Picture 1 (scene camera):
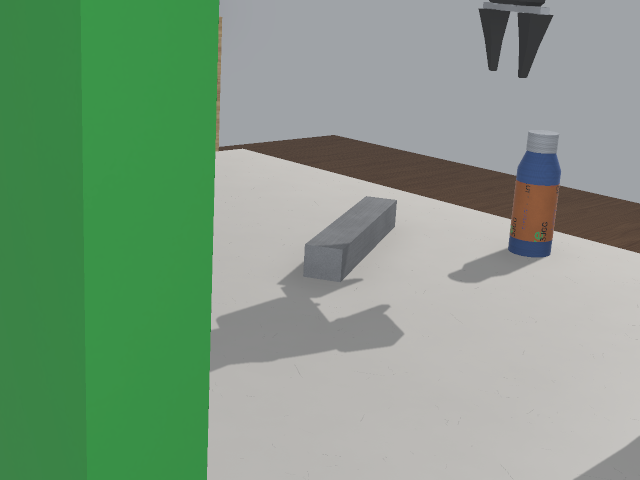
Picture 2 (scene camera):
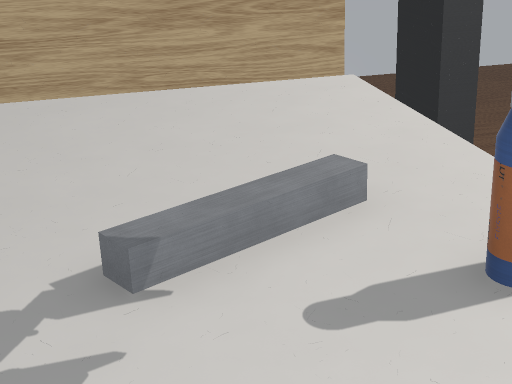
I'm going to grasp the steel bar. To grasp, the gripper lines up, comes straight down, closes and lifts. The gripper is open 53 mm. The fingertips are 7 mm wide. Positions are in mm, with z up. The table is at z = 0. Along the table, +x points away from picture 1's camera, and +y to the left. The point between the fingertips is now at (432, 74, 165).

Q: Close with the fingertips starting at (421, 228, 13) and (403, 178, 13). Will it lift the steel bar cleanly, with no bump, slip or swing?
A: Yes
